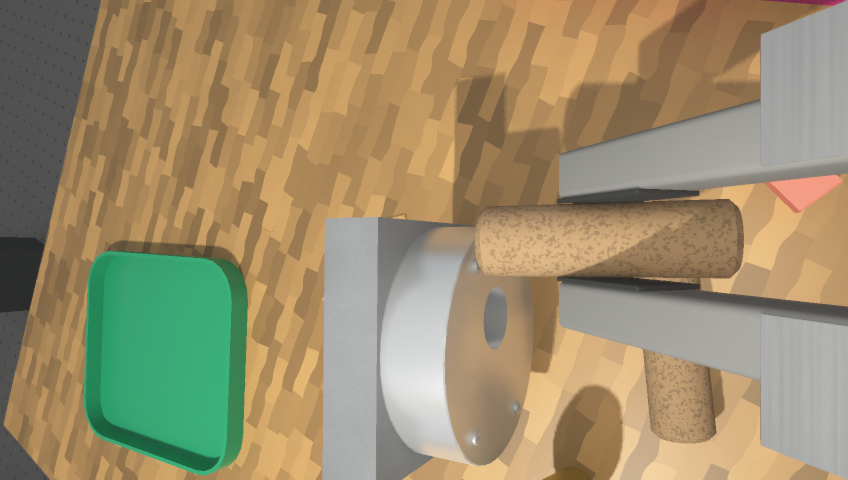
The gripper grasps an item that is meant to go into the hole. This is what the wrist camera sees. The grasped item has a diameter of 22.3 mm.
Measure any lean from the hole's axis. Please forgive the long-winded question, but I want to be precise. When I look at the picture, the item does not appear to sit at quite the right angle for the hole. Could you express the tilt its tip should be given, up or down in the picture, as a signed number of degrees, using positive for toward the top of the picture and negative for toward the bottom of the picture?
+1.6°

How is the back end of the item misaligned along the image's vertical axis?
Tilted up

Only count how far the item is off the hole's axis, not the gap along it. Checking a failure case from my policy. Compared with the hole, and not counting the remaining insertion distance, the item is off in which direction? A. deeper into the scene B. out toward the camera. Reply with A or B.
B

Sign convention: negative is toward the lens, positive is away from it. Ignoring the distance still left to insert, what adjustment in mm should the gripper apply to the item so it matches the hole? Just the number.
24.9

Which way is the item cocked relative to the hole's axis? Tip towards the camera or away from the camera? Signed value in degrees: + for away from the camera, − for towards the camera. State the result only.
-10.6

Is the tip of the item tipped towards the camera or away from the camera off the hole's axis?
Towards

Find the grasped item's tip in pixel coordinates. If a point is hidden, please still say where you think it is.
(481, 241)

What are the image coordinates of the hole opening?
(496, 317)

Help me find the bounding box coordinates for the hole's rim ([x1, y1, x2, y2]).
[483, 286, 507, 349]

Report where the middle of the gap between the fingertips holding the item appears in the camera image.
(583, 240)

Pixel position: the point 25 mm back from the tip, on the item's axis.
(561, 240)

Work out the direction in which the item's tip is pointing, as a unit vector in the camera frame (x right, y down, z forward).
[-0.95, 0.01, 0.32]

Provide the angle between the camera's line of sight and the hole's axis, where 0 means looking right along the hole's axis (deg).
68.4

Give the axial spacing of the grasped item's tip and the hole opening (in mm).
4.2

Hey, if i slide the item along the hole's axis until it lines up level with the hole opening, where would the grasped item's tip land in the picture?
(469, 241)
